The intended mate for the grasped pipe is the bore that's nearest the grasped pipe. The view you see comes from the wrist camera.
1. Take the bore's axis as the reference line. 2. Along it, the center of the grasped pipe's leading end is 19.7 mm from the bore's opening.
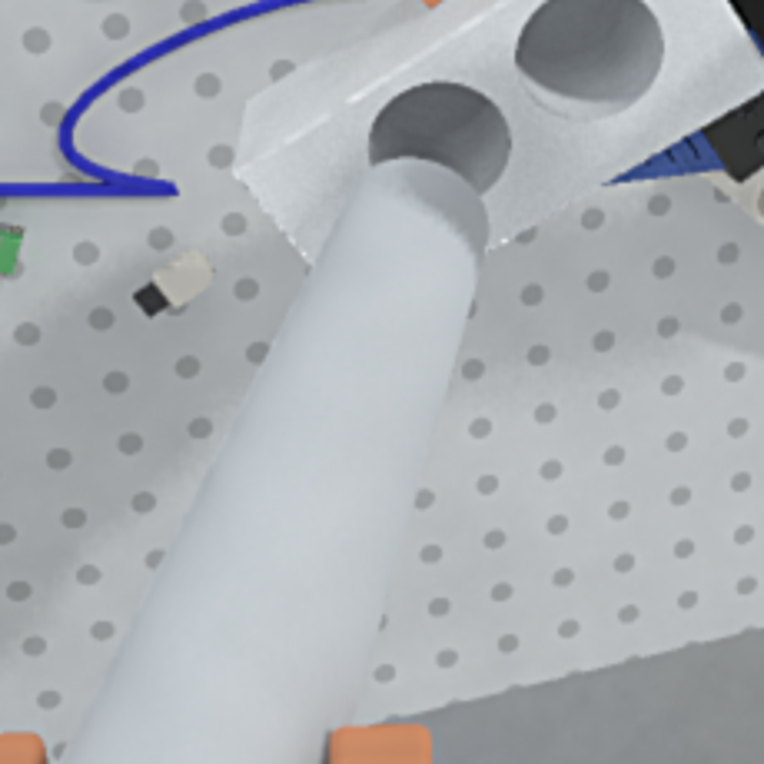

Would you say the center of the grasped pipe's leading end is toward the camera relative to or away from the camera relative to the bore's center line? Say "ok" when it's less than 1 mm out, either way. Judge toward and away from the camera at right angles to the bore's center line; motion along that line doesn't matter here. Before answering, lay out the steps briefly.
Tip at (416, 222), bore at (439, 146)
Gap along the axis ≈ 19.7 mm
Pushed straight in, it lands at (411, 158)
Its miss has a component of 8.4 px away from the camera
Scale that way ≈ 5.49 px/mm
Offset = 8.4 / 5.49 = 1.5 mm
So: Away

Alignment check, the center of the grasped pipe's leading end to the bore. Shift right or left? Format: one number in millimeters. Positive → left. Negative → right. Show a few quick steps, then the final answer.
Tip at (416, 222), bore at (439, 146)
Gap along the axis ≈ 19.7 mm
Pushed straight in, it lands at (411, 158)
Its miss has a component of 29.2 px left
Scale that way ≈ 6.22 px/mm
Offset = 29.2 / 6.22 = 4.7 mm
So: -4.7

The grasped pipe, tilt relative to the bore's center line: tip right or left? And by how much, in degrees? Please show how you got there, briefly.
Tip at (416, 222)
50 mm back along its center line: (321, 464)
If it were straight, that would be at (438, 470)
The difference has a component of 116.1 px left
At about 9.27 px/mm, that's 116.1 / 9.27 = 12.5 mm
Its back end leans asin(12.5 / 50) = 14° that way, so its tip points right
So: Right, 14°

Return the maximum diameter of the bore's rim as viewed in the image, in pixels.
143 px

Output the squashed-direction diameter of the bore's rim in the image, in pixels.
126 px

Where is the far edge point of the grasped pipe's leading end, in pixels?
(423, 284)

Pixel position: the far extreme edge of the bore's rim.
(445, 208)

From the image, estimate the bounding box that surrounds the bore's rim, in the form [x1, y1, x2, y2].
[367, 81, 510, 208]

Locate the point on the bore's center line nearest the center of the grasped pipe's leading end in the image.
(447, 210)
